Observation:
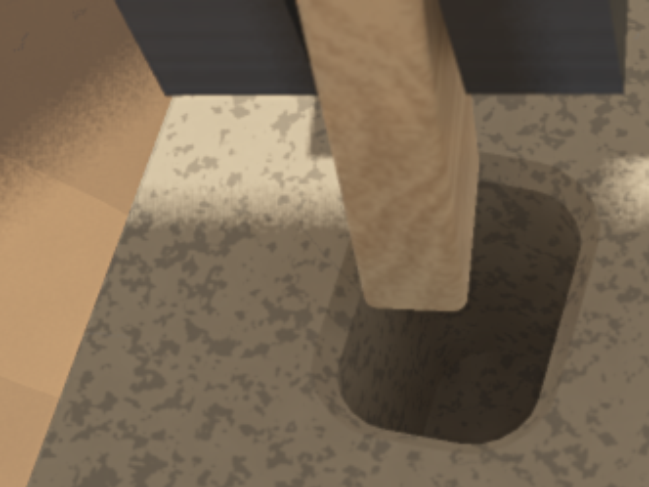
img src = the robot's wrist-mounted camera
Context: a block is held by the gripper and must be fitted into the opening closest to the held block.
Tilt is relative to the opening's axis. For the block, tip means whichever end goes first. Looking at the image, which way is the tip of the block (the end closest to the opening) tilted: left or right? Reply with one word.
left
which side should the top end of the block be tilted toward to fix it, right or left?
left
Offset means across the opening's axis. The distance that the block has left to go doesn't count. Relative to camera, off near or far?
Far
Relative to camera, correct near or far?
Near
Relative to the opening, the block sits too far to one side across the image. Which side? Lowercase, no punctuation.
left
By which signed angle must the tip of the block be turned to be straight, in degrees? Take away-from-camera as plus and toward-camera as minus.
+2.2°
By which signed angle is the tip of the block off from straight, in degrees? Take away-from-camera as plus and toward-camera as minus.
-2.2°
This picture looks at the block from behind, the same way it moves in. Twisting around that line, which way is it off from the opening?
Counterclockwise.
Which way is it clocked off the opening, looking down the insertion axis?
Counterclockwise
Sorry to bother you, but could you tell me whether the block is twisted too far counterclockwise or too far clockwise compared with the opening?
Counterclockwise
